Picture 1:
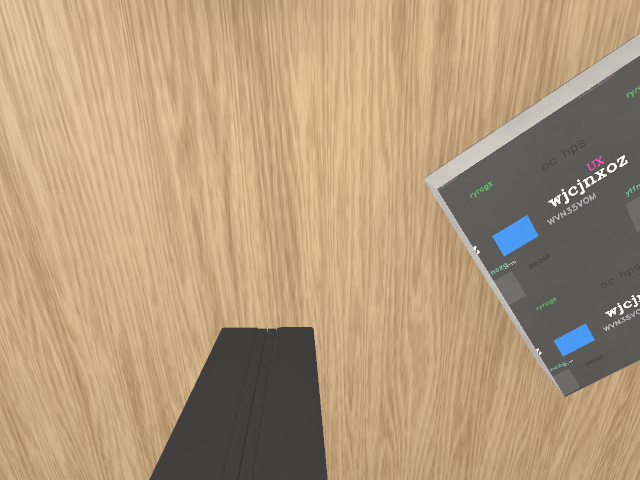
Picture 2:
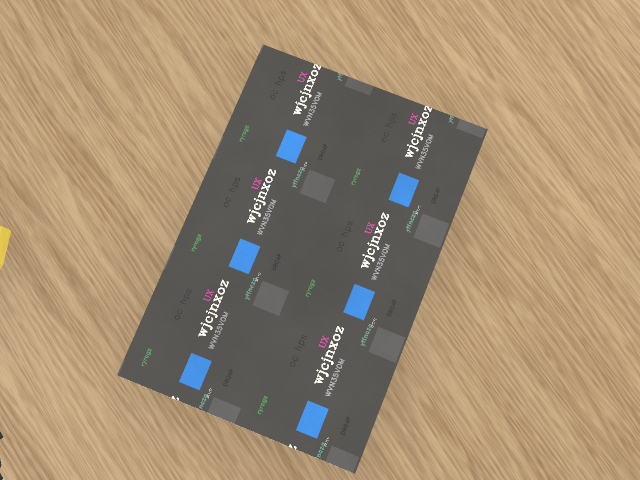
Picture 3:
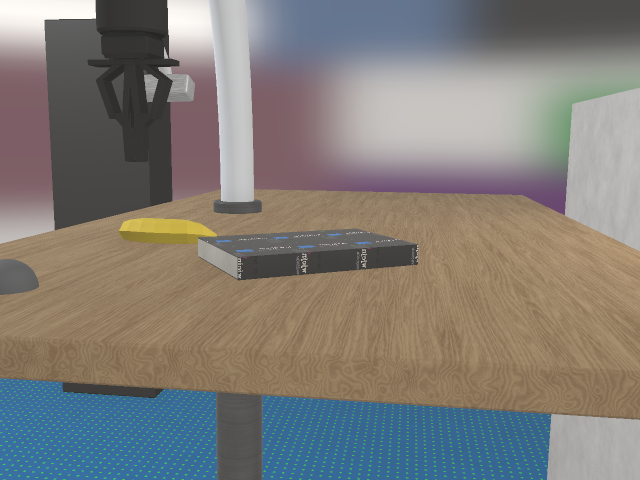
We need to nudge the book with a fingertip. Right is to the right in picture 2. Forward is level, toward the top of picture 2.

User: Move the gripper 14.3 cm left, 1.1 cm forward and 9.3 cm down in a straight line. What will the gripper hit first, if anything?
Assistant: Nothing
